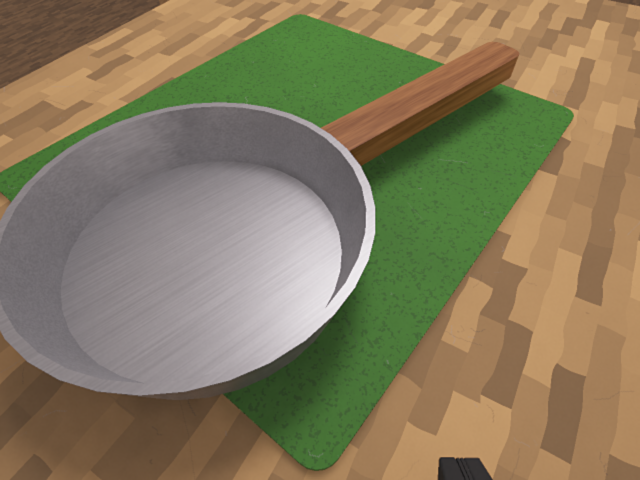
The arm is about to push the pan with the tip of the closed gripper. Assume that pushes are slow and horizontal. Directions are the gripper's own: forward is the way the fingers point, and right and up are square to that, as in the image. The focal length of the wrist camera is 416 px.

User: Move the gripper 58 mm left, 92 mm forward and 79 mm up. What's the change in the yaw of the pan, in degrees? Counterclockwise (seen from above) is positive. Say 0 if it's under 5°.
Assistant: 24

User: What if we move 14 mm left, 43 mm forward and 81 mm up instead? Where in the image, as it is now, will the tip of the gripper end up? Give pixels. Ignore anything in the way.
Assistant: (396, 187)
